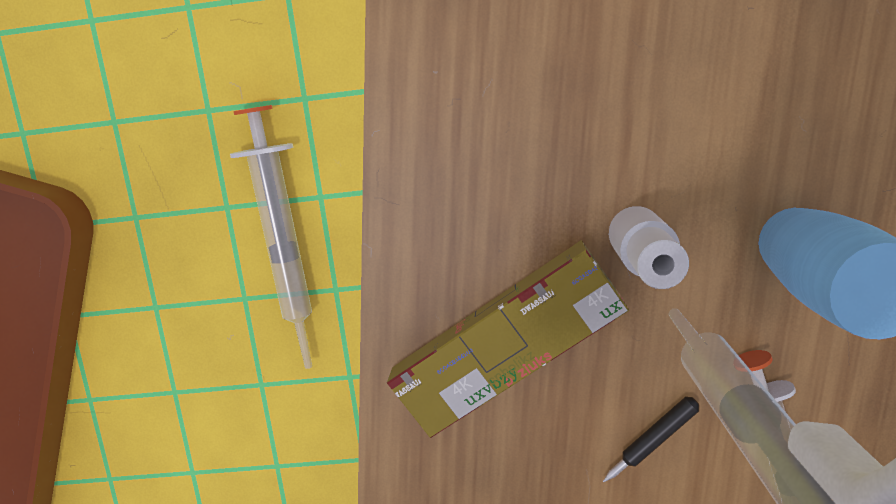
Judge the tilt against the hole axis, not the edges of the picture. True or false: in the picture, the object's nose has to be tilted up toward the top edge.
False
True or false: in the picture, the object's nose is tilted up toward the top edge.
True
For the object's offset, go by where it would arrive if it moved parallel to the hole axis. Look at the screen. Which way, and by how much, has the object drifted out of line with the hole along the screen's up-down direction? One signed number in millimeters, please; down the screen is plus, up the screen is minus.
+4.1 mm
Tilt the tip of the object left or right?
Right
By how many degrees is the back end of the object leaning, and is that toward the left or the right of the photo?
6°, toward the right.
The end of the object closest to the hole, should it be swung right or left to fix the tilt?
It should be swung right.
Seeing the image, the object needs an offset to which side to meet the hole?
The right
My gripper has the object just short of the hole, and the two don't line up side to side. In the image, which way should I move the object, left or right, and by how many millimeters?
Right, 4.5 mm
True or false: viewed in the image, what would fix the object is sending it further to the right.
True
